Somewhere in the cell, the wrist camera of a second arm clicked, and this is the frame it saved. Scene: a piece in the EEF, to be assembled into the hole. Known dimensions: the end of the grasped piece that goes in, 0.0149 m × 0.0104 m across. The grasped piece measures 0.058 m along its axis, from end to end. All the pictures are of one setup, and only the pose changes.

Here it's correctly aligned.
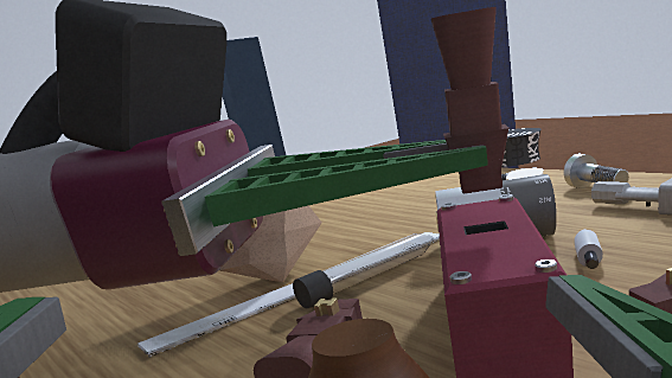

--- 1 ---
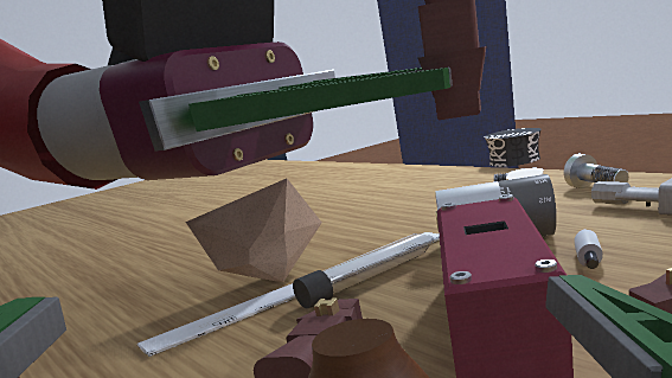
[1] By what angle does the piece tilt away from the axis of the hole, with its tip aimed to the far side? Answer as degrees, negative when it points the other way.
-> 0.0

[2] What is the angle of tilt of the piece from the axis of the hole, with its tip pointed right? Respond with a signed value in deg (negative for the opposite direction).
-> 0.0

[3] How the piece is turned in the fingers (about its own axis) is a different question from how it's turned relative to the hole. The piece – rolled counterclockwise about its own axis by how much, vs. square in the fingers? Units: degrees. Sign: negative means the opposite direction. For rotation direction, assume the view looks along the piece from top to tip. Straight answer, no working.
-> +18.8

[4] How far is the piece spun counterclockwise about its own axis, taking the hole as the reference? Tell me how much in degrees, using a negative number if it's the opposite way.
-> -7.9
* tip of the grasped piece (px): (459, 115)
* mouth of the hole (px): (485, 227)

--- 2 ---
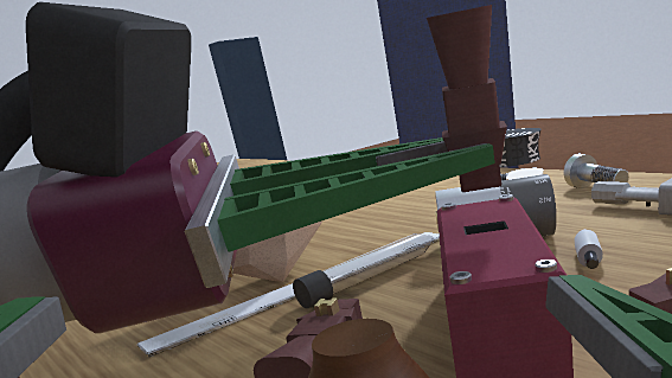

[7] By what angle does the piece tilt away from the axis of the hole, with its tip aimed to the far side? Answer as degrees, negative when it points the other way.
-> +3.0

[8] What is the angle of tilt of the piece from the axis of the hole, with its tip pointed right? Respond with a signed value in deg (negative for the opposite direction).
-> +1.2

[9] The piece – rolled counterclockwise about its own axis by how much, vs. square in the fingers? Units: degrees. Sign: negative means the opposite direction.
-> -14.9

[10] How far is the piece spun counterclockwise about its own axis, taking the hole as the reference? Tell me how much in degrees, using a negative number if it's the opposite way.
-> -2.5
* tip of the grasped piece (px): (480, 186)
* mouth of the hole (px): (485, 227)

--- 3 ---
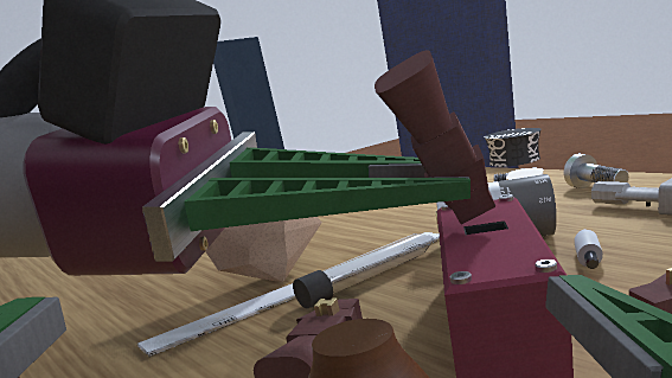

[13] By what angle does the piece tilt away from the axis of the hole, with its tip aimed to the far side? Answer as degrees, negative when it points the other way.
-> +16.1

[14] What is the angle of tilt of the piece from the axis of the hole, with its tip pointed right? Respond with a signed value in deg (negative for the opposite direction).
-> +18.8

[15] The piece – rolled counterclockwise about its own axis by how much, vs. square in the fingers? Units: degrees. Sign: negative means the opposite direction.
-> -0.8

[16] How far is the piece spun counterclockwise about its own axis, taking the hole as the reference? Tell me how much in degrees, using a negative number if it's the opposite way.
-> +0.7
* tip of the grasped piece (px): (476, 210)
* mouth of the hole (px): (485, 227)

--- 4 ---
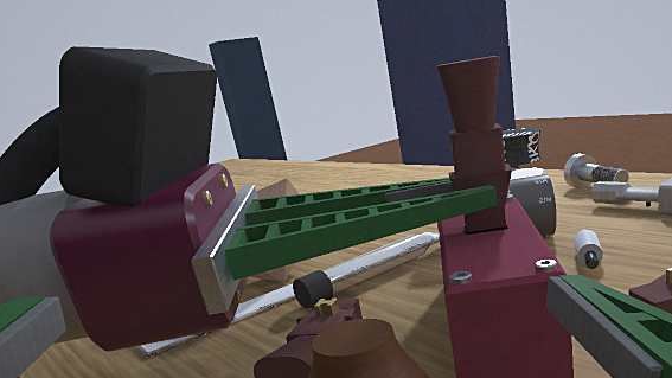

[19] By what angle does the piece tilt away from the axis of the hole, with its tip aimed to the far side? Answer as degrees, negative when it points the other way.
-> 0.0

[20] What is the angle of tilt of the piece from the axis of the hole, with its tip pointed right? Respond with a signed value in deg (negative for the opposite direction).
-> +0.1

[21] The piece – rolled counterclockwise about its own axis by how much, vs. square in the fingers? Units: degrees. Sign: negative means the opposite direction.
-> -9.2

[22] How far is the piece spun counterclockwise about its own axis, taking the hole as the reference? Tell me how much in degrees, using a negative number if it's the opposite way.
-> 0.0
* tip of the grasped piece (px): (485, 225)
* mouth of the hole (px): (485, 227)
